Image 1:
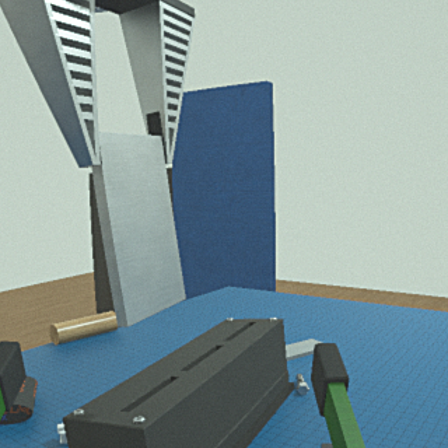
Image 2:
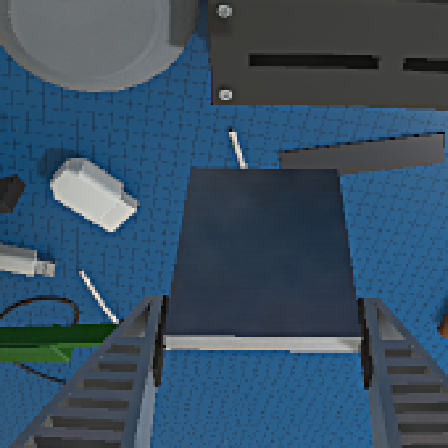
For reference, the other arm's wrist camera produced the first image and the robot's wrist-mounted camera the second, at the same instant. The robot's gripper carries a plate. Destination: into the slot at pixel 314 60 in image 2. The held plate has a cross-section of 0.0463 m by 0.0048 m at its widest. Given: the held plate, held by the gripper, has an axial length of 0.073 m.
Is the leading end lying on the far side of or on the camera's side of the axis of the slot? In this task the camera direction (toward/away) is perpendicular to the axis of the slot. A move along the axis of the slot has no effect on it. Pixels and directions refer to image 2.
far side
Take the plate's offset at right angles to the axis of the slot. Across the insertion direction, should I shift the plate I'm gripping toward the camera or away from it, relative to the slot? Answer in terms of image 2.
I should shift it toward the camera.
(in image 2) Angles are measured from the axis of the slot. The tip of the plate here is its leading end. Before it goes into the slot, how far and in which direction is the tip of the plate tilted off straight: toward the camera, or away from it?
1.8° away from the camera
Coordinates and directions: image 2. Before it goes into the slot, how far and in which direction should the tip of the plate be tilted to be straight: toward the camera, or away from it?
1.8° toward the camera
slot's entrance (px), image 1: (151, 392)
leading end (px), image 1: (154, 312)
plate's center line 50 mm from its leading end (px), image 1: (135, 190)
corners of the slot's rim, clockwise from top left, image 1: (119, 410), (170, 376), (179, 376), (128, 411)
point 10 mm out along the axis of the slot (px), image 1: (148, 372)
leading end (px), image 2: (264, 174)
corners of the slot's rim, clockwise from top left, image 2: (248, 53), (379, 56), (378, 69), (248, 66)
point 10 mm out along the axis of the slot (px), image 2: (316, 73)
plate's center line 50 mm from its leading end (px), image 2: (263, 279)
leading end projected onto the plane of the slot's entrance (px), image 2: (264, 107)
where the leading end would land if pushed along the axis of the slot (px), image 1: (168, 410)
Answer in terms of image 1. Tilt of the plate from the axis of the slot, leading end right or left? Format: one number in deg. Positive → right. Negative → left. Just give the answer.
1.8
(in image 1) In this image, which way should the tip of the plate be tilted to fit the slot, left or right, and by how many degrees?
Left, 1.8 degrees
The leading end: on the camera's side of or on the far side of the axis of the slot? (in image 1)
camera's side
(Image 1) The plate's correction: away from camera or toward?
Away from the camera.
